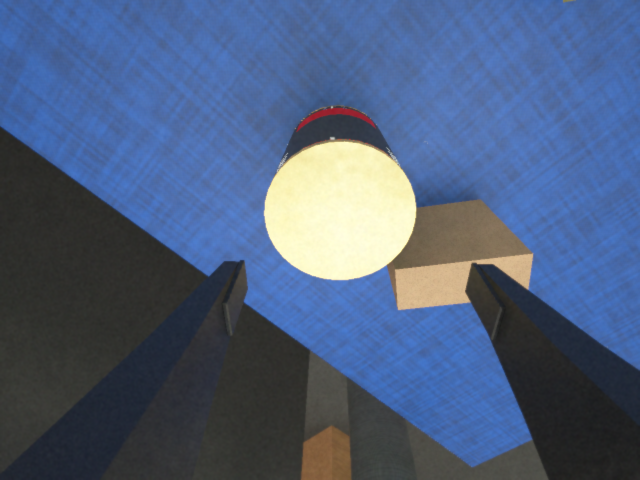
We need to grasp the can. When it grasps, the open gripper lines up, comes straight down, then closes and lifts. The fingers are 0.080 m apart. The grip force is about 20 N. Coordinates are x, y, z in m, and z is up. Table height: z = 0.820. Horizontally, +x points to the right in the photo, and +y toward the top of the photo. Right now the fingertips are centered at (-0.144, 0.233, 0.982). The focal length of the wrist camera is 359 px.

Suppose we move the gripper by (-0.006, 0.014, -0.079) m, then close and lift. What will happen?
It's held firmly, and lifts cleanly.

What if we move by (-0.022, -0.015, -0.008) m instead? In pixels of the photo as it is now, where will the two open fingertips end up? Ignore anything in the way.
(200, 293) and (398, 295)

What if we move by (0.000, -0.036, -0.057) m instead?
(274, 270) and (420, 272)

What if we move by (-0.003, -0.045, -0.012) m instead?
(255, 342) and (432, 345)

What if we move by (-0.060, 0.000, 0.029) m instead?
(25, 327) and (294, 331)

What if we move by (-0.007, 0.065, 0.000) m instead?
(198, 78) and (488, 78)

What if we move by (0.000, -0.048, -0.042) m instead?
(271, 305) and (422, 307)

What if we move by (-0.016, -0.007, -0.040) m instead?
(231, 238) and (402, 240)
